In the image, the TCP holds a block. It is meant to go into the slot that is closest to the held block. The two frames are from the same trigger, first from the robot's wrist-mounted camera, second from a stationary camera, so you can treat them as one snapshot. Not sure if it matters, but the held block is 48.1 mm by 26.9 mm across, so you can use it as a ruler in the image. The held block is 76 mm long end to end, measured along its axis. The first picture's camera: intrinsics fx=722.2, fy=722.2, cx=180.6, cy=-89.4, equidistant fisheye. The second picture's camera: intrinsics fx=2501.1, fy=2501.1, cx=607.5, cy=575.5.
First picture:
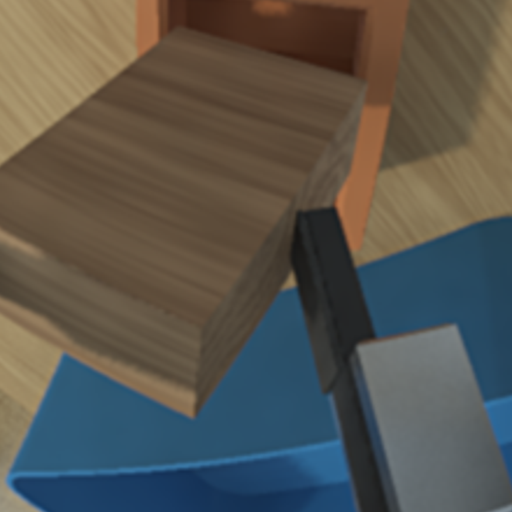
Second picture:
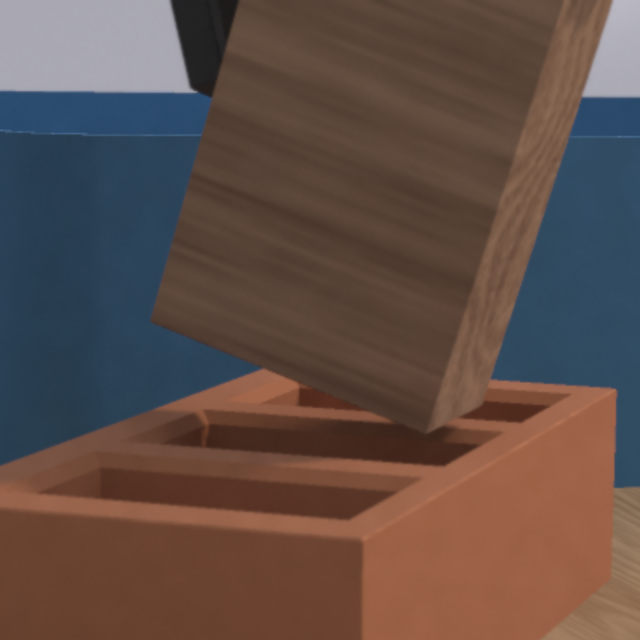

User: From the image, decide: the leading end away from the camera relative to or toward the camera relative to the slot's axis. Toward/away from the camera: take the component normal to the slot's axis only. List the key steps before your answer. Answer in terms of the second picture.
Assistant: The second picture: leading end at (318, 365), slot at (316, 436)
The first picture: leading end at (264, 100), slot at (261, 53)
Let g be the gap along the axis, d the offset away from the second picture's camera, and s the offset to the right in the second picture
s ≈ 0.3 mm
In the second picture it looks 11.3 mm out along the axis: 0.98 g + 0.18 d = 11.3
In the first picture it looks 10.8 mm out along the axis: 0.52 g + 0.75 d + 0.42 s = 10.8
Solving: g = 10.2 mm, d = 7.1 mm
Answer: away
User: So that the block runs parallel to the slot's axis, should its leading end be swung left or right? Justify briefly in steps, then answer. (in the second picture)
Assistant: Leading end at (318, 365)
50 mm back along its center line: (409, 65)
If it were straight, that would be at (319, 46)
The difference has a component of 89.9 px right
At about 6.5 px/mm, that's 89.9 / 6.5 = 13.8 mm
Its rear end leans asin(13.8 / 50) = 16° that way, so its leading end points left
Answer: right
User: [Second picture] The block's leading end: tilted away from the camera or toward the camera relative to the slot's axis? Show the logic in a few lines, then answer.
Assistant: If it were straight, the block would be seen about 81° from end-on
It's seen about 75° from end-on
Its rear end leans 81 - 75 = 6° toward the camera, so its leading end points away from the camera
Answer: away
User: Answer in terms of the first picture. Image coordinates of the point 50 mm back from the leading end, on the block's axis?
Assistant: (152, 226)
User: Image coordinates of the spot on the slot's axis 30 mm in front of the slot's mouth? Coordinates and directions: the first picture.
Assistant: (244, 124)
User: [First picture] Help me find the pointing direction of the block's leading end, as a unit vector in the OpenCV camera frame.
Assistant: [0.50, -0.28, 0.82]
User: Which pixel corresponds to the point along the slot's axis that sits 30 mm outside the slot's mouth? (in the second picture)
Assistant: (316, 246)
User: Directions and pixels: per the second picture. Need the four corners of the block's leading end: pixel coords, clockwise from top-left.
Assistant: (149, 322), (220, 301), (481, 406), (425, 435)
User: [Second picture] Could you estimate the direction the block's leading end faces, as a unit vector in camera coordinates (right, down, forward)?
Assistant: [-0.31, 0.90, 0.31]
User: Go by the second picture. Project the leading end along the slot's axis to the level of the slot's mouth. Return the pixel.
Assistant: (318, 428)
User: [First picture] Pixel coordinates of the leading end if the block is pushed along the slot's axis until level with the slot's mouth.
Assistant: (269, 77)
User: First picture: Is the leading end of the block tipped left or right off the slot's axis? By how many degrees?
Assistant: right, 17°
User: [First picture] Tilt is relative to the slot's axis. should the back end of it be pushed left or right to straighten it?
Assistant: right
